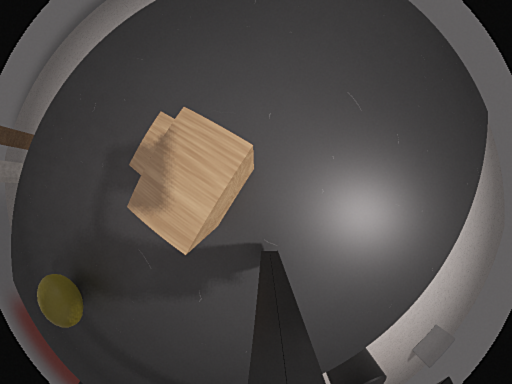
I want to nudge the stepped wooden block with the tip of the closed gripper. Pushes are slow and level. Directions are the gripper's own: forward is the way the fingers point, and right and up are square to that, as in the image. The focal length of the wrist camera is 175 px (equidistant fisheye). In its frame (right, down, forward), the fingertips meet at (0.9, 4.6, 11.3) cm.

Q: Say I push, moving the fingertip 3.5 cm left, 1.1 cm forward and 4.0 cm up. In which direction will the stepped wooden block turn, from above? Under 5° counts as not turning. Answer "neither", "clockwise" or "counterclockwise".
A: neither

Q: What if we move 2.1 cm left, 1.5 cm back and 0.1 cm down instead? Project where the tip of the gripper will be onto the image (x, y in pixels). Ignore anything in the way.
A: (236, 274)

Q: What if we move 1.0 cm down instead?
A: (268, 270)
